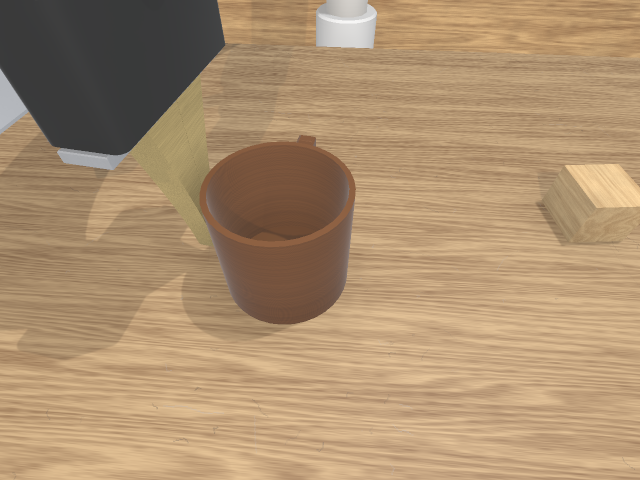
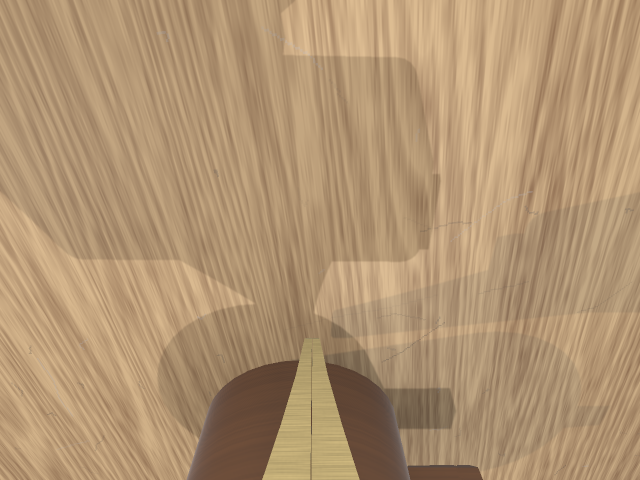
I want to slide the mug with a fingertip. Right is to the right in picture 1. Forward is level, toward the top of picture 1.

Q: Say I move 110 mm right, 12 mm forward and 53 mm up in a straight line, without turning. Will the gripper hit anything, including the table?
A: Yes
